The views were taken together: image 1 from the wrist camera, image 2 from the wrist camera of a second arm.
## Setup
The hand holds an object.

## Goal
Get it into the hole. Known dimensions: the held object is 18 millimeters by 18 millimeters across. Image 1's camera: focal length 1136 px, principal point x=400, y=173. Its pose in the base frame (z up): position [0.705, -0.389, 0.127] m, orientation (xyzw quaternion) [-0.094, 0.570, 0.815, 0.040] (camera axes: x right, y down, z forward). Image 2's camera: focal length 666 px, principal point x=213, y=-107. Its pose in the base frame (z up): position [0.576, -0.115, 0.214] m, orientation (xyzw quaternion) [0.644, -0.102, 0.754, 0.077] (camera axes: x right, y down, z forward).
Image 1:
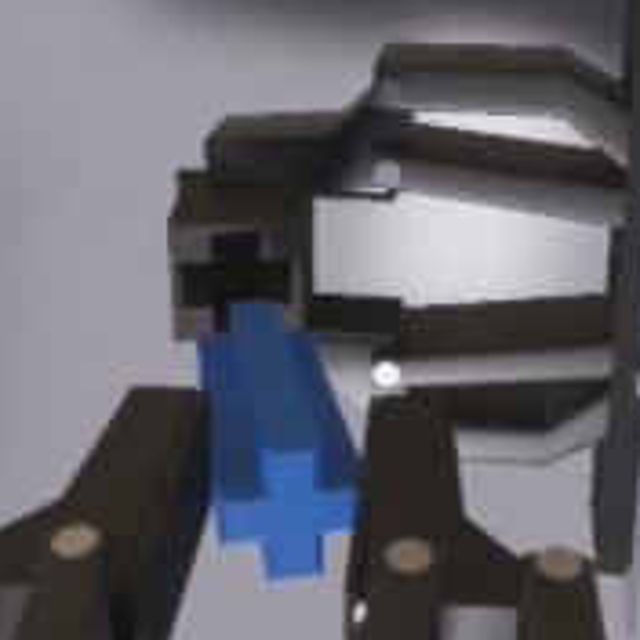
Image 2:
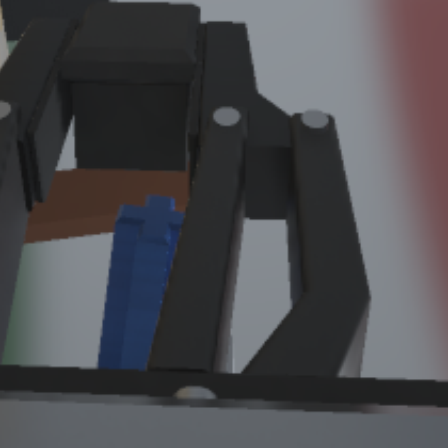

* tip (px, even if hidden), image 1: x=252, y=351
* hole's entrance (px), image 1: x=236, y=284
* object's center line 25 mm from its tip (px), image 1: x=268, y=412
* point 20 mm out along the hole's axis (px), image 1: x=225, y=335
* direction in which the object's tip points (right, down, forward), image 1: [-0.22, -0.20, 0.96]
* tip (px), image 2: x=157, y=214
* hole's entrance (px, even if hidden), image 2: x=139, y=137
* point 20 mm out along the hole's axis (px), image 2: x=140, y=213
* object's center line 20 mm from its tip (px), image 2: x=146, y=297
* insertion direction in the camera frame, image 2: [0.01, -0.97, -0.25]
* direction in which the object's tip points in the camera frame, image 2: [0.13, -0.99, -0.08]
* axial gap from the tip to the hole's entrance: 17.0 mm
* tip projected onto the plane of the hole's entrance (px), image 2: x=156, y=149
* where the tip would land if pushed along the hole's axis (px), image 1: x=259, y=306
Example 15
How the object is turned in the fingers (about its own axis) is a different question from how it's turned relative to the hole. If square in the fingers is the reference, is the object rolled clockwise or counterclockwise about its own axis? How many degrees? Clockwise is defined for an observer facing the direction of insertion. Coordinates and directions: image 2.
1 deg counterclockwise
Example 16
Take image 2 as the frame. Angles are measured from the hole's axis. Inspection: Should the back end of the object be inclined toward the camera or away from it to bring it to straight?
The back end should be inclined 9° away from the camera.
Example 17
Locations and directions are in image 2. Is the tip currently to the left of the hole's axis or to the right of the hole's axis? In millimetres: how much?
3.8 mm right
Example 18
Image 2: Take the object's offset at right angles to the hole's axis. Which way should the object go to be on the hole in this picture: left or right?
left
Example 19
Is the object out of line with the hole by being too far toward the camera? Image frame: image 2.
Yes
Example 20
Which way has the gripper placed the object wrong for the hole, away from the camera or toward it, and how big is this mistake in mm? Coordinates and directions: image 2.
Toward the camera, 4.6 mm.
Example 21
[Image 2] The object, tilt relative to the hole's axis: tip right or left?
right
